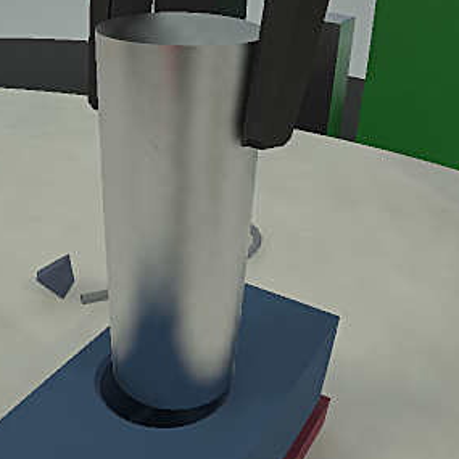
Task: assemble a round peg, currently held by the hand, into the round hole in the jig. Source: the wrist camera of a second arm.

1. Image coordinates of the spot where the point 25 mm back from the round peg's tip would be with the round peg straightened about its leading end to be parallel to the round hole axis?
[177, 273]
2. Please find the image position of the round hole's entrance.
[162, 379]
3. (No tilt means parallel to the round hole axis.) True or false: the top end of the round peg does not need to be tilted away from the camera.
False
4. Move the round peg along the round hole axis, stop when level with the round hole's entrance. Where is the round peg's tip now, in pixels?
[173, 376]
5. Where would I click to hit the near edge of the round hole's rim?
[159, 424]
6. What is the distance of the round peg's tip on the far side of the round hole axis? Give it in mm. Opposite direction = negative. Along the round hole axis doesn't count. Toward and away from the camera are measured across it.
+1.2
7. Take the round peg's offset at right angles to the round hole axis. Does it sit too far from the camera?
Yes.
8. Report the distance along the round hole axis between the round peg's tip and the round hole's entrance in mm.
3.7 mm
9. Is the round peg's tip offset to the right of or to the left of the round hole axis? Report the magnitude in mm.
2.5 mm right
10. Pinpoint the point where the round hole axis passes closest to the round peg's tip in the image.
[162, 367]
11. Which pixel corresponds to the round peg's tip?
[173, 364]
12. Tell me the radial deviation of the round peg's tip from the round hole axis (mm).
2.8
